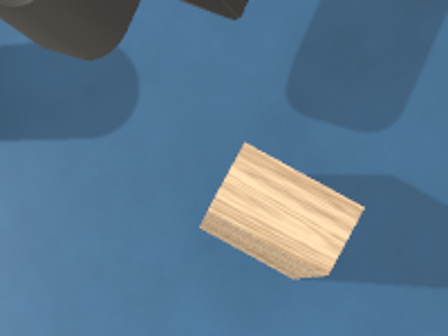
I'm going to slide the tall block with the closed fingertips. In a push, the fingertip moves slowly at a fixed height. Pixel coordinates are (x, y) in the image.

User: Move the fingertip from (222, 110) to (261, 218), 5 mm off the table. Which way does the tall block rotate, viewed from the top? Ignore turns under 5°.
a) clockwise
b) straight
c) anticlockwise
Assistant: c
